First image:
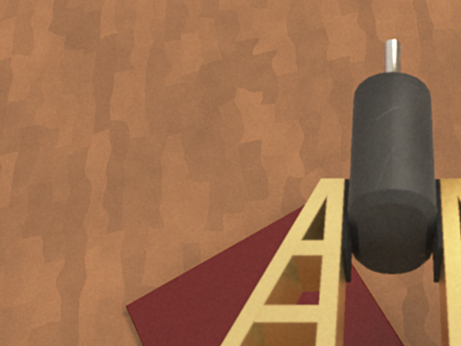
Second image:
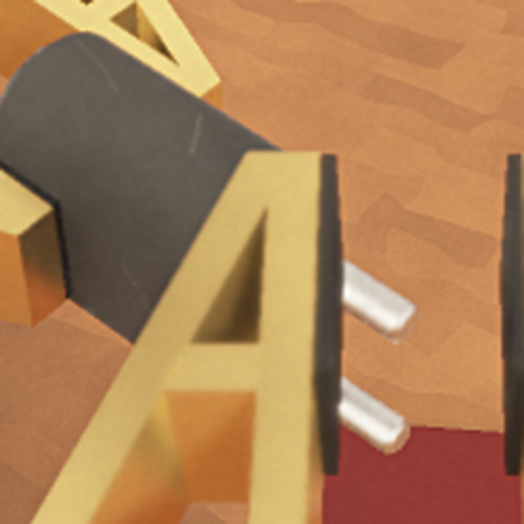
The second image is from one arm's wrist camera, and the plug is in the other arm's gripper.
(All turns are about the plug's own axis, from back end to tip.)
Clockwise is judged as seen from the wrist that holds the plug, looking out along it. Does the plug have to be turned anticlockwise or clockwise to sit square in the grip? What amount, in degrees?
0 degrees
